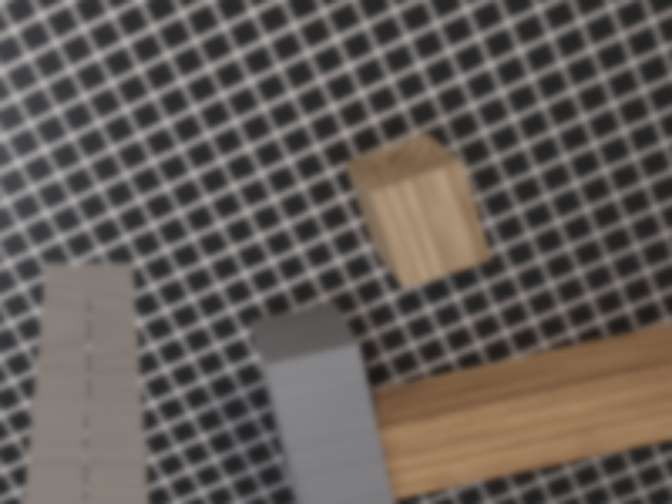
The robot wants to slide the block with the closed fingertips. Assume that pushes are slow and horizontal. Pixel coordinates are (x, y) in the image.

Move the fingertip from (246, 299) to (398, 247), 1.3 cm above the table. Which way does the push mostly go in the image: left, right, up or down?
right

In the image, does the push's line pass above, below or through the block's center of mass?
Below it

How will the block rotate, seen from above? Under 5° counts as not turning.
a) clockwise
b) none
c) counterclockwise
c
